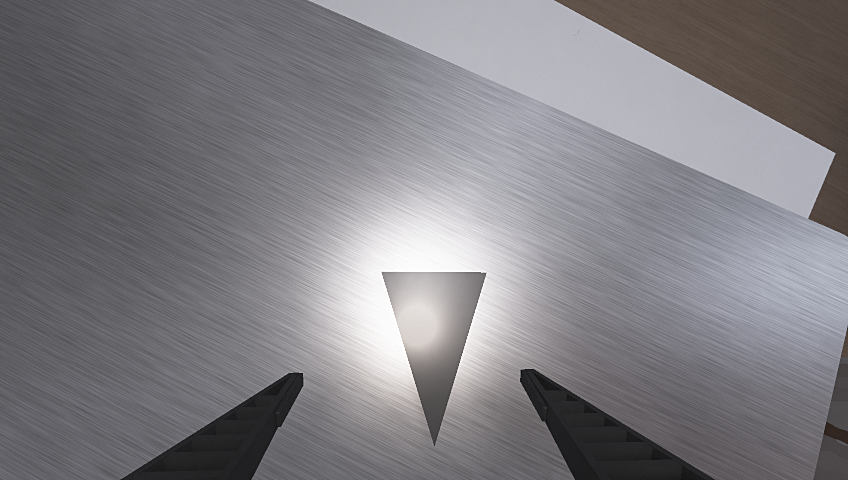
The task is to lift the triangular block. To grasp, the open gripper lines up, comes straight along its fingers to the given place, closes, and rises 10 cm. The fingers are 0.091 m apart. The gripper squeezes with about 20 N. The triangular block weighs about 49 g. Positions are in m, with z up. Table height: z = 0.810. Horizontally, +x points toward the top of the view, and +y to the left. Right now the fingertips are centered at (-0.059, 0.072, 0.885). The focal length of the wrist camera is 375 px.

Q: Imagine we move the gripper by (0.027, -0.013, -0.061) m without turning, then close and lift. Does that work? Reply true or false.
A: true

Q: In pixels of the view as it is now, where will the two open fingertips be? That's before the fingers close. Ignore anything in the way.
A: (358, 314) and (510, 312)

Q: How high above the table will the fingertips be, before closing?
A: 0.014 m

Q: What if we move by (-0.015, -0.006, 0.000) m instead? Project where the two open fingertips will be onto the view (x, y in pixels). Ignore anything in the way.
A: (316, 417) and (536, 413)

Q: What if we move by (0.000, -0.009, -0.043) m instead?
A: (344, 365) and (515, 363)

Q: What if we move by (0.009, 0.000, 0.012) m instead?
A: (296, 358) and (527, 355)

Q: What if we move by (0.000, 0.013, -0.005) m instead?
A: (275, 376) and (486, 373)

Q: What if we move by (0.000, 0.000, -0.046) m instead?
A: (327, 365) and (496, 362)

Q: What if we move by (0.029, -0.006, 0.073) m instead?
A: (249, 301) and (619, 297)

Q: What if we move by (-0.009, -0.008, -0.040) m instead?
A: (339, 385) and (514, 382)

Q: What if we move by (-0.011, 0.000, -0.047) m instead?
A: (327, 386) and (496, 383)
